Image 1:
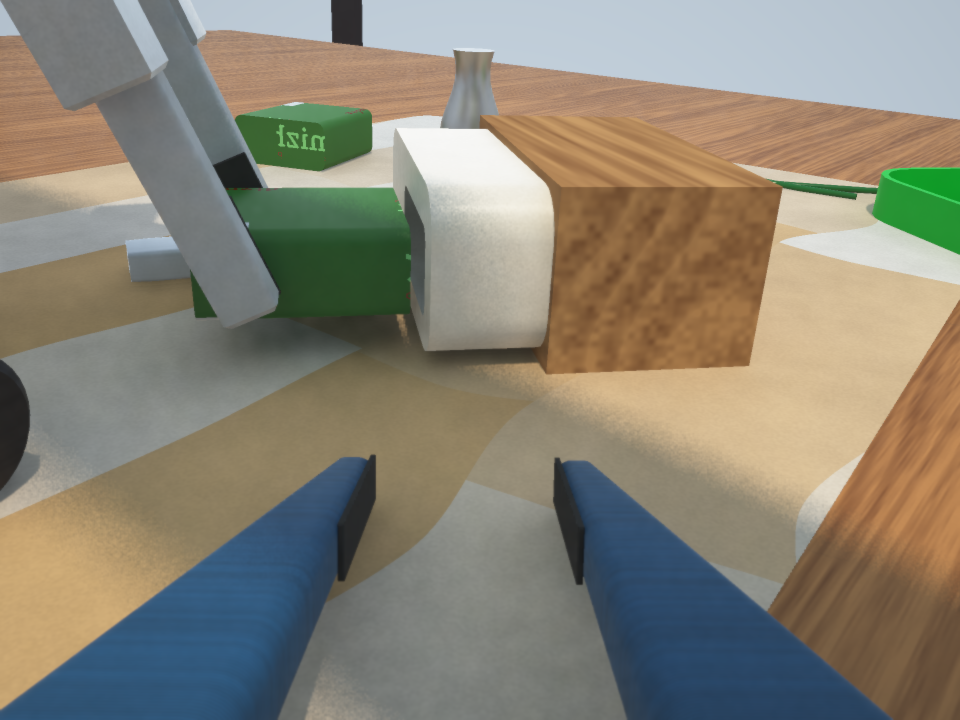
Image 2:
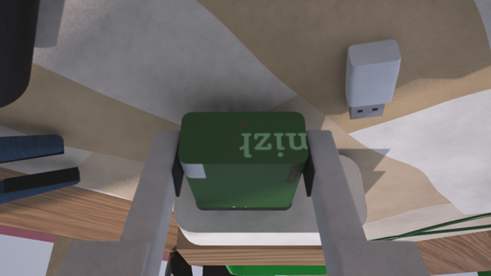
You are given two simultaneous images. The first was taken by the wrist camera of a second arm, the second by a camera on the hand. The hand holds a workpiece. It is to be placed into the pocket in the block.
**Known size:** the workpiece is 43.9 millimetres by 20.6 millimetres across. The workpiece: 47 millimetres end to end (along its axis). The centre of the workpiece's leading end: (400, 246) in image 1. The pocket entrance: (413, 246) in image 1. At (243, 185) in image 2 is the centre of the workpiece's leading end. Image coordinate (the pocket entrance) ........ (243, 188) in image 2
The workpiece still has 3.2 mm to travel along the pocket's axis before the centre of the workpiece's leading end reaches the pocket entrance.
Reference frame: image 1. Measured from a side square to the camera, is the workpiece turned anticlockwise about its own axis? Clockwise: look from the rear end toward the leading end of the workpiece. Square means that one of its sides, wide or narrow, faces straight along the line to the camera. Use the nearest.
No

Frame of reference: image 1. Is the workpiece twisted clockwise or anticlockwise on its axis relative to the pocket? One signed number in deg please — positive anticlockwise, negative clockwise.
0

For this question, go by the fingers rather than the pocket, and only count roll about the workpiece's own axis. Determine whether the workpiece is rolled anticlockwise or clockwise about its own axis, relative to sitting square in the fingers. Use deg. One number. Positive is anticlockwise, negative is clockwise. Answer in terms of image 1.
0

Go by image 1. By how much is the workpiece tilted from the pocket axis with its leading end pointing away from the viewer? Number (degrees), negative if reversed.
0
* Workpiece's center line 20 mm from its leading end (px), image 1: (317, 248)
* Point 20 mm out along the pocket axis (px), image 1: (331, 247)
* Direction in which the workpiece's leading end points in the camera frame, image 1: [0.98, -0.04, 0.19]
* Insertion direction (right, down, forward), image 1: [0.98, -0.04, 0.18]
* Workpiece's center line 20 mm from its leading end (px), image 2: (243, 168)
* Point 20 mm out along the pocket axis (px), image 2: (243, 171)
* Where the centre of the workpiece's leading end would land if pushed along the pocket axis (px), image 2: (243, 188)
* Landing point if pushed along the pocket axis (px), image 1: (413, 246)
